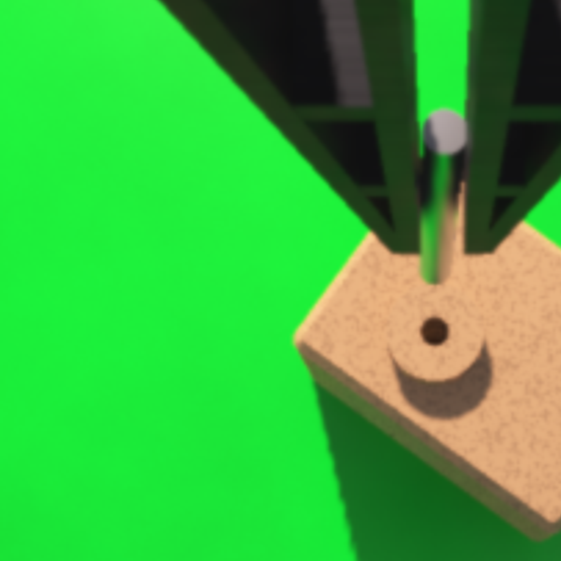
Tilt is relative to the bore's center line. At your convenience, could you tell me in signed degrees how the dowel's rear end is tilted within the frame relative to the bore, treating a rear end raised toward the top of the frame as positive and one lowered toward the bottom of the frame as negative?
+3°
